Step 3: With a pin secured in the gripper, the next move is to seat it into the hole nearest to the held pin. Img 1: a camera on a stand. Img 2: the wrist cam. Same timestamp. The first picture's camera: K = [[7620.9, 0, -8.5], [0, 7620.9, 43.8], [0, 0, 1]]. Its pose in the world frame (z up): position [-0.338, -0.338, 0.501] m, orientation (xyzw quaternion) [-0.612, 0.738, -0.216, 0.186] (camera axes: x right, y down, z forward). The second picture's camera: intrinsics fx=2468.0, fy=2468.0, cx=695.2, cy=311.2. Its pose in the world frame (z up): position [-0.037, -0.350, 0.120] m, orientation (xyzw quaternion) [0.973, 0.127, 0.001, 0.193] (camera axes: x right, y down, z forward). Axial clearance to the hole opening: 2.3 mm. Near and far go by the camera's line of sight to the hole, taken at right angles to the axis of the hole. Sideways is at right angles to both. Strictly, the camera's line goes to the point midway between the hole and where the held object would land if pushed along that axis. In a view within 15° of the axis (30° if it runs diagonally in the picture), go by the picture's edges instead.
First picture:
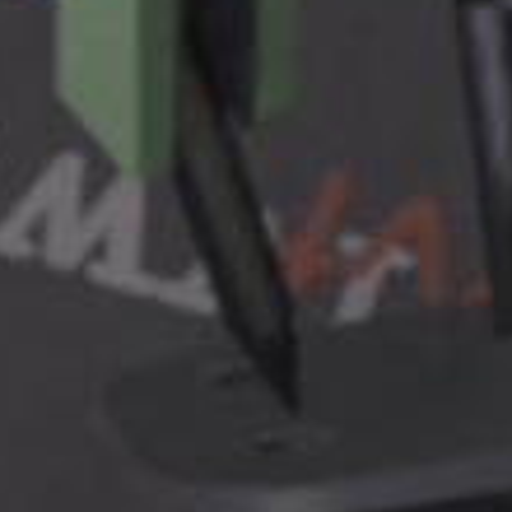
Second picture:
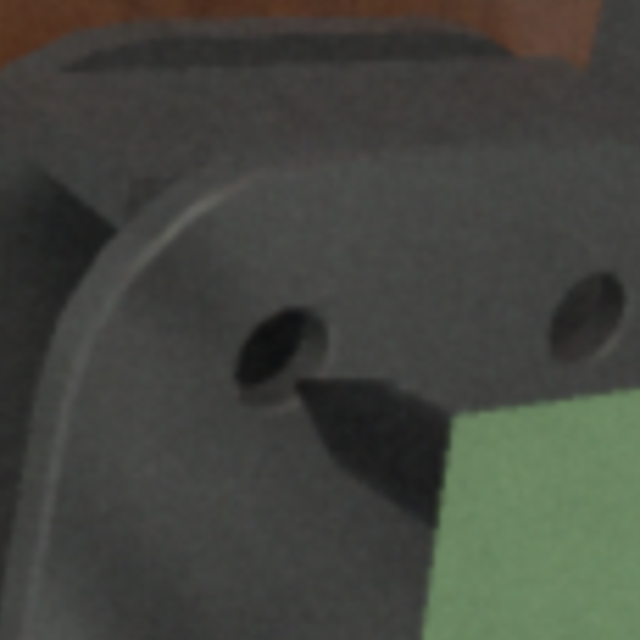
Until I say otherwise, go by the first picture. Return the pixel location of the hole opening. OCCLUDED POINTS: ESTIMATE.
(293, 440)
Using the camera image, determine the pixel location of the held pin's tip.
(294, 412)
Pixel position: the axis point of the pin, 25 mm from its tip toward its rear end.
(193, 127)
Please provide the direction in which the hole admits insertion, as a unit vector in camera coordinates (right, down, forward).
[0.14, 0.97, 0.20]
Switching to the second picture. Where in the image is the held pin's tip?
(300, 385)
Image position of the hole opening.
(286, 360)
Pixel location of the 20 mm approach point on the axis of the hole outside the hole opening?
(505, 537)
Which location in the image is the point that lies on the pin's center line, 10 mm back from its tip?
(388, 438)
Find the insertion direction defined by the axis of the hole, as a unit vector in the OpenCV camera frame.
[-0.66, -0.44, 0.61]
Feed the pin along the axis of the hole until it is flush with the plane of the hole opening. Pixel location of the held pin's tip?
(277, 366)
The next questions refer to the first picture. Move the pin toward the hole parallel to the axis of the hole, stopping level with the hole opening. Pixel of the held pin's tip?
(298, 441)
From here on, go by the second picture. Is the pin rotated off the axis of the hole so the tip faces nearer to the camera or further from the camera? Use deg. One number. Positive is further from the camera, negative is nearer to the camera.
14
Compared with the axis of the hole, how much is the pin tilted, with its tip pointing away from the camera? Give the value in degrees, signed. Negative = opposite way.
14
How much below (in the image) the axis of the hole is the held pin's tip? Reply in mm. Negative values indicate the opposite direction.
1
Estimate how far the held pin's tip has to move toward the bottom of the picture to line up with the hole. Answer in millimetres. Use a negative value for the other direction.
-1
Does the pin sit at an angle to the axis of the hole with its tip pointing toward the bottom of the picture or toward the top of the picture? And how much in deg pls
down, 4°
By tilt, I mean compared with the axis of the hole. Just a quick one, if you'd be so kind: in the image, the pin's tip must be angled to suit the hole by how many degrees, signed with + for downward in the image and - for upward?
-4°
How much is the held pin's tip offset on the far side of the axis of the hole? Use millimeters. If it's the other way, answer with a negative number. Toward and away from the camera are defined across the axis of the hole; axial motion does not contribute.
0
